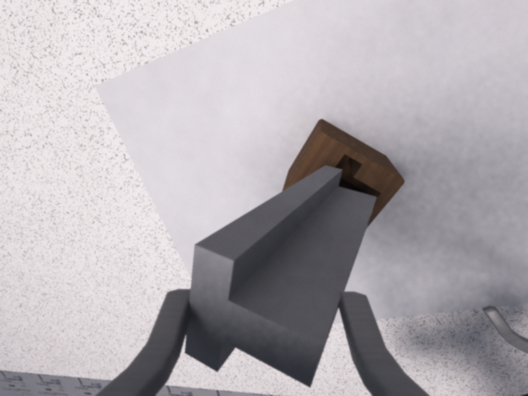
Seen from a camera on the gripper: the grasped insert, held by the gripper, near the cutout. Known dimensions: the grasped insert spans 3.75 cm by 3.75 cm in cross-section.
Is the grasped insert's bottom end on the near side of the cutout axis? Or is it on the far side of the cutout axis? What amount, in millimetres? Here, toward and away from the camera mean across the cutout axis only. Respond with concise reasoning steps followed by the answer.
Leading end at (345, 198), cutout at (351, 189)
Gap along the axis ≈ 32.4 mm
Pushed straight in, it lands at (342, 181)
Its miss has a component of 9.3 px to the near side
Scale that way ≈ 1.19 px/mm
Offset = 9.3 / 1.19 = 7.8 mm
So: Near side, 7.8 mm
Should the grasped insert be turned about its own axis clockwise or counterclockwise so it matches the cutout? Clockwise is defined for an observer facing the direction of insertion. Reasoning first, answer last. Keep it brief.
Across its leading end, its midline runs from (319, 191) to (373, 206)
Matched to the cutout, that would run from (322, 182) to (369, 214)
So it's rolled about 20° counterclockwise
So: Clockwise
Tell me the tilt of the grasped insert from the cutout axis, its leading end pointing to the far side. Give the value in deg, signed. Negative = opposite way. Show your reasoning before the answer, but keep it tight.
Leading end at (345, 198)
50 mm back along its center line: (328, 221)
If it were straight, that would be at (353, 236)
The difference has a component of 17.4 px to the near side
At about 1.66 px/mm, that's 17.4 / 1.66 = 10.5 mm
Its tail end leans asin(10.5 / 50) = 12° that way, so its leading end points to the far side
So: 12
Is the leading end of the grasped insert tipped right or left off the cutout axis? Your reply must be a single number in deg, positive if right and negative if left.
12
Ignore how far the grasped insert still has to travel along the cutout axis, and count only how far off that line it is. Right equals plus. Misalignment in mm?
-5.8 mm
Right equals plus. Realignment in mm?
5.8 mm
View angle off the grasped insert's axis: 17°
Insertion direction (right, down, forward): [0.17, -0.40, 0.90]
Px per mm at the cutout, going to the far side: 1.2
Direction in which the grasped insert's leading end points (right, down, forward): [0.42, -0.24, 0.87]
